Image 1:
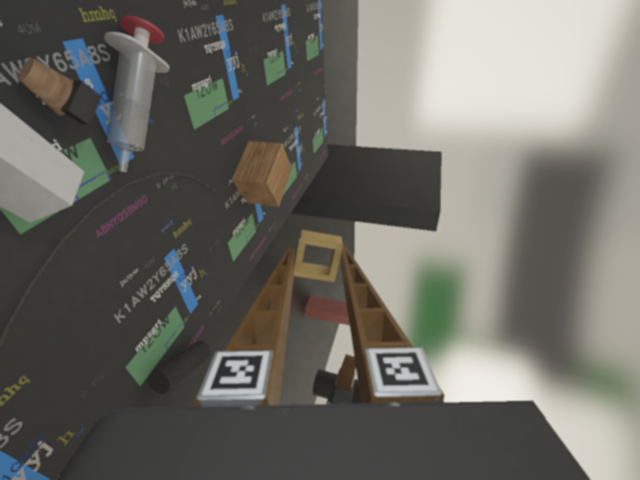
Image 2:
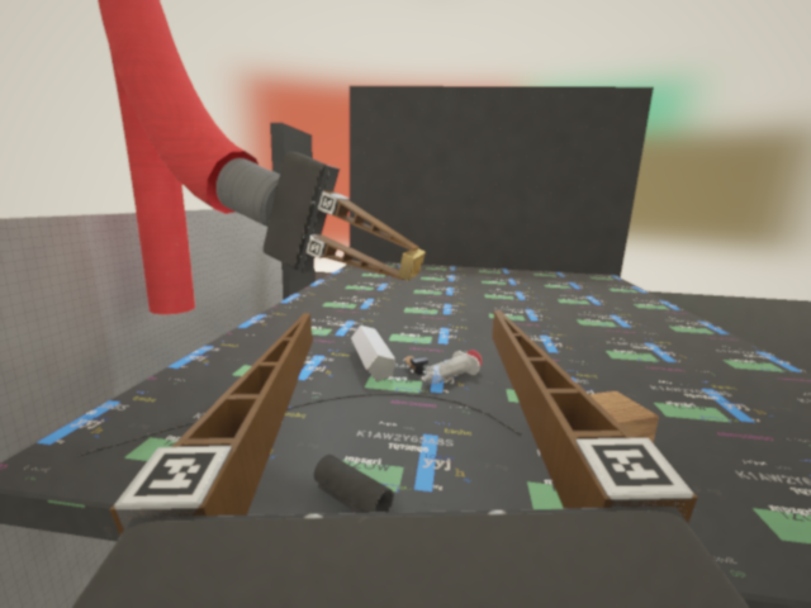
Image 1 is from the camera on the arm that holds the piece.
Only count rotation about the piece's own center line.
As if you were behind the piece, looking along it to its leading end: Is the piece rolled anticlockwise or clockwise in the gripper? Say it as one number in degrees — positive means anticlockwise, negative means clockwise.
-11
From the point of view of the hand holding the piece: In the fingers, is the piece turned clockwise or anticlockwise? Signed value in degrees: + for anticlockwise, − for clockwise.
-11
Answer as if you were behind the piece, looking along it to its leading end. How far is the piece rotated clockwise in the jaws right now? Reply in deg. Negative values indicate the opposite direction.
+11
